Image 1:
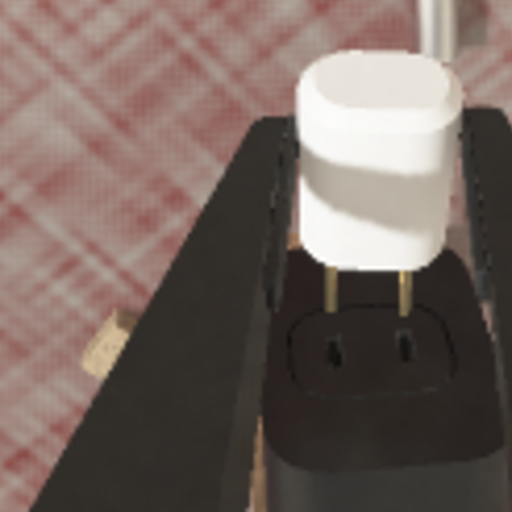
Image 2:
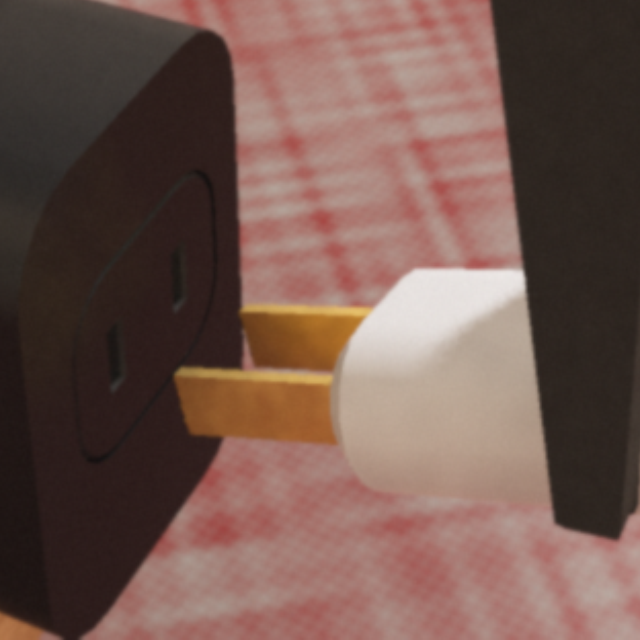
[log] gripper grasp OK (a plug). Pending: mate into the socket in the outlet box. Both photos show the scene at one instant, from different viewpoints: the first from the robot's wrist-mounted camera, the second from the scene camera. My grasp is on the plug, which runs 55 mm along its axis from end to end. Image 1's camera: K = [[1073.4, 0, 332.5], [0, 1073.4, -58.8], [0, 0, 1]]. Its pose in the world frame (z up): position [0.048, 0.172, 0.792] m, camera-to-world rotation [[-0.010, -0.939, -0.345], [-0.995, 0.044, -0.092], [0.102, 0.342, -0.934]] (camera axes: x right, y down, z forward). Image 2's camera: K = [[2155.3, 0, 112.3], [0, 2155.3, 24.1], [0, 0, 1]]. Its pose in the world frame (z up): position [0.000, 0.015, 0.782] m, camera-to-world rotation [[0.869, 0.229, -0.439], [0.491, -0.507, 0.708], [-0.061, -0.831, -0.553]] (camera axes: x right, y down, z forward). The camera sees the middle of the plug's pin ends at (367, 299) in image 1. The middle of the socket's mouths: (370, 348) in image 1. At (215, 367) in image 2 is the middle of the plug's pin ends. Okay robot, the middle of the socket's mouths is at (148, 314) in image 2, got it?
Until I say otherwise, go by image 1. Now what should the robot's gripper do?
Swing the plug's back end 2.1° left and 18.3° away from the camera, pivoting on its leading end. Twist it 8.6° counterclockwise, as seen from its back end. Shift the plug 0.5 mm right and 4.0 mm towards the camera. Then push it straight in.
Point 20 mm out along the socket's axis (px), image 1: (370, 252)
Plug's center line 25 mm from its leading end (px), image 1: (373, 210)
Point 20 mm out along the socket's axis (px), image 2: (336, 376)
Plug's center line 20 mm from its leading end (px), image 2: (398, 377)
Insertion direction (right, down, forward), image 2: [-0.87, -0.23, 0.44]
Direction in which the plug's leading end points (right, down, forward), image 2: [-0.81, 0.05, 0.59]
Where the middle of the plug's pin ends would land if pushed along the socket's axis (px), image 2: (150, 345)
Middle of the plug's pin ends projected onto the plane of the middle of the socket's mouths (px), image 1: (367, 333)
